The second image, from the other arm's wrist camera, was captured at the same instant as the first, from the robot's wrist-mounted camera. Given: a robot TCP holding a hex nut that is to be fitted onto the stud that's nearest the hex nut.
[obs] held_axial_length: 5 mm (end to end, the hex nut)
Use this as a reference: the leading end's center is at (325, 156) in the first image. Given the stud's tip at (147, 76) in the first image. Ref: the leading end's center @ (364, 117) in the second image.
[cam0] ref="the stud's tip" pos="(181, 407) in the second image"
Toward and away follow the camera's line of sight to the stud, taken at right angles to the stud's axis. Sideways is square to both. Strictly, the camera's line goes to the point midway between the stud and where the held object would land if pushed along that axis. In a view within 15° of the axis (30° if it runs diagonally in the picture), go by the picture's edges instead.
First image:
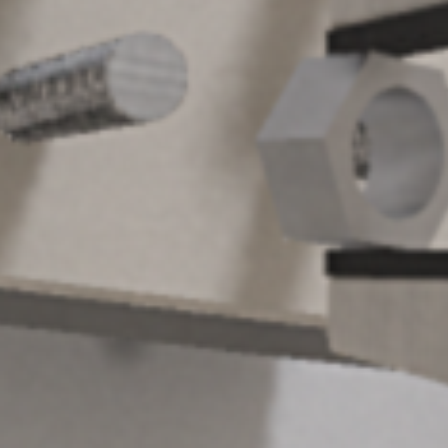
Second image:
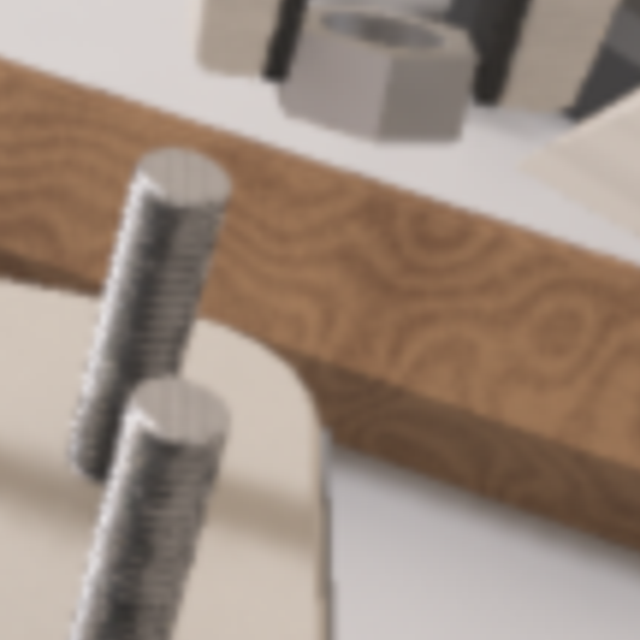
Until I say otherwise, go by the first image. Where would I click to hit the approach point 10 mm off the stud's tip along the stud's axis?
(215, 61)
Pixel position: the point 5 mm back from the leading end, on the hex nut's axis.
(397, 153)
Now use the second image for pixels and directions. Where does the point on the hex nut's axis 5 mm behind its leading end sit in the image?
(381, 32)
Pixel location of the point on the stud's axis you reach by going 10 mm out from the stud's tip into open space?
(218, 270)
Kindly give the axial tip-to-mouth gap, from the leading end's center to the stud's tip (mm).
20 mm
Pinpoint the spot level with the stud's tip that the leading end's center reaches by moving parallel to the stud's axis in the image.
(283, 402)
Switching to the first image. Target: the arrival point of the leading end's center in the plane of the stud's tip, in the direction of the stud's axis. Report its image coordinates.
(170, 171)
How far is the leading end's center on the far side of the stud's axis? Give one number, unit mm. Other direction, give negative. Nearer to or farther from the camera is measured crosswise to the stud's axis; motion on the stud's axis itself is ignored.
1
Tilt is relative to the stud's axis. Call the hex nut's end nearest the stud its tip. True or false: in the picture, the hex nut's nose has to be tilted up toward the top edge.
False
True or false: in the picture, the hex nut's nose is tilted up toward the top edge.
True
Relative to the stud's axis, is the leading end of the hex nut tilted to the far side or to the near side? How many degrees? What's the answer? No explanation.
Near side, 18°
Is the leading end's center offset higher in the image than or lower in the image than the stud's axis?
Lower
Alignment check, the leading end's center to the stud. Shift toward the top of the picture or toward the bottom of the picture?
Up
